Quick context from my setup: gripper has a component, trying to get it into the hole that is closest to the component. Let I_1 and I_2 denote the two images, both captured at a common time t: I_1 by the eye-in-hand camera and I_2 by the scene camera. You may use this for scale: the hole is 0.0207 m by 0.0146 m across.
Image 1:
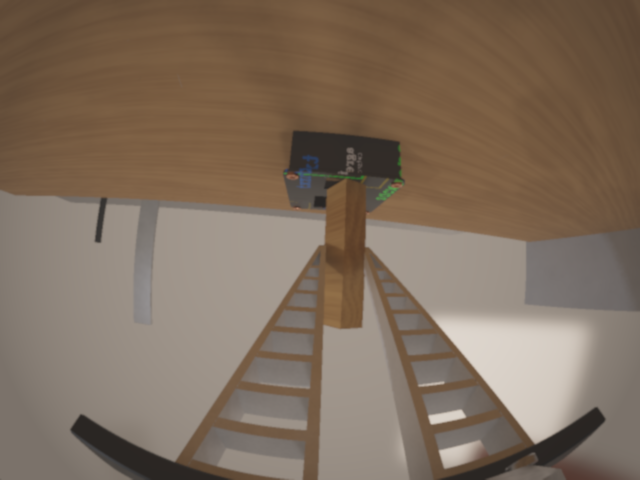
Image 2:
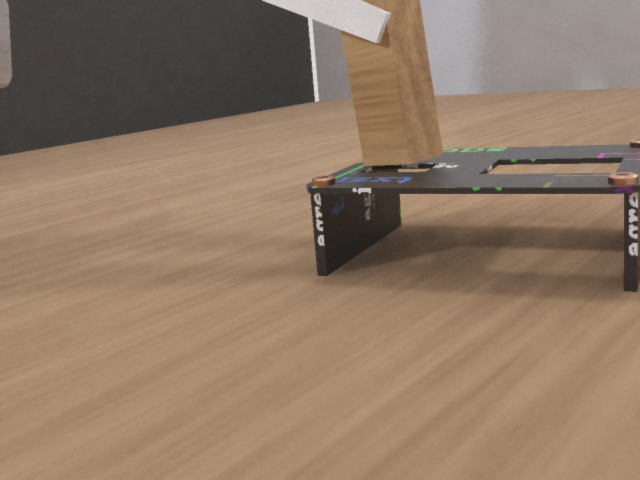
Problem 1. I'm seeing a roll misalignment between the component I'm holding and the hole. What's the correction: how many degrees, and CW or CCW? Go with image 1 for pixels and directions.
26° CCW
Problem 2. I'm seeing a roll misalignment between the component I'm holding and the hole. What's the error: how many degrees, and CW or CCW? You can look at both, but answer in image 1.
26° CW
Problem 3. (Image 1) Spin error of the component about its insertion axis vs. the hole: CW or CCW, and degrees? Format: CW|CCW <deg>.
CW 26
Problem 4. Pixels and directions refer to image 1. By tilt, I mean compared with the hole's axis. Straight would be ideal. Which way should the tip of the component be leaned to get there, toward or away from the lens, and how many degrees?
Toward the lens, 6°
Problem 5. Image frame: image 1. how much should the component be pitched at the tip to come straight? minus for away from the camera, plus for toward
+6°
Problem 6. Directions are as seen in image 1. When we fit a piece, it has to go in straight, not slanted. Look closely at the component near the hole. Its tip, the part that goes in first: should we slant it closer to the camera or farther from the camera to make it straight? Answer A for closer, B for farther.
A
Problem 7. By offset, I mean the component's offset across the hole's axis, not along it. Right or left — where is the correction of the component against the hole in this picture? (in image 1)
Left
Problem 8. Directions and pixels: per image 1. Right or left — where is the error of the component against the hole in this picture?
Right
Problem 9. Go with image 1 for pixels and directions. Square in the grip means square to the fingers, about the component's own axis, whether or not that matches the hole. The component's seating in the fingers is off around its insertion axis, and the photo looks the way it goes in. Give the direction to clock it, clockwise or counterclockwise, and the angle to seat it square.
counterclockwise, 30°
